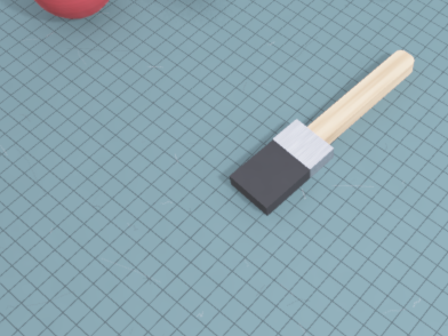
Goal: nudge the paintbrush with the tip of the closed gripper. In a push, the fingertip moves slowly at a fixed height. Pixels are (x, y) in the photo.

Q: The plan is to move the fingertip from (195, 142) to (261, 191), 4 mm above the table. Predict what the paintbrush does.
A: It slides, and turns counterclockwise by about 15° (seen from above).
